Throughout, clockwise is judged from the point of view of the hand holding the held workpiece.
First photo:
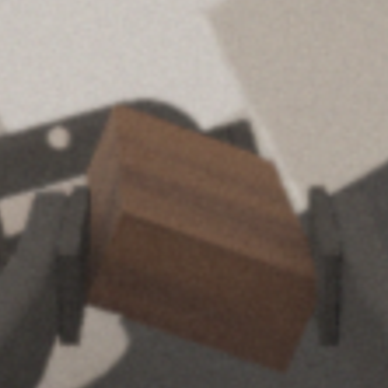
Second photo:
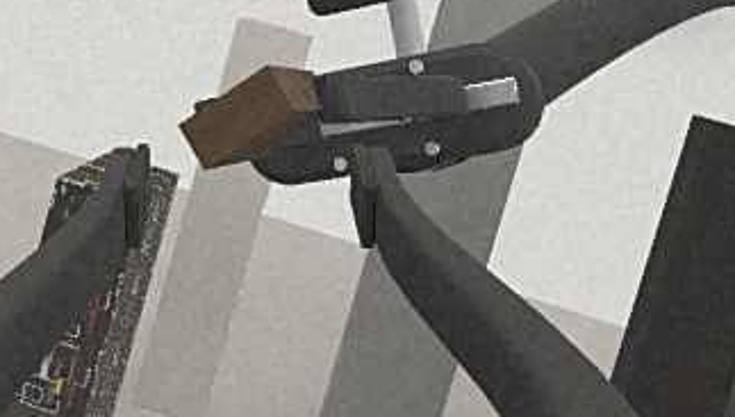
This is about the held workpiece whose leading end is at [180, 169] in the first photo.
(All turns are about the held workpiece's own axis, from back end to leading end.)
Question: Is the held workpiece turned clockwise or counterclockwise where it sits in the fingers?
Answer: Clockwise
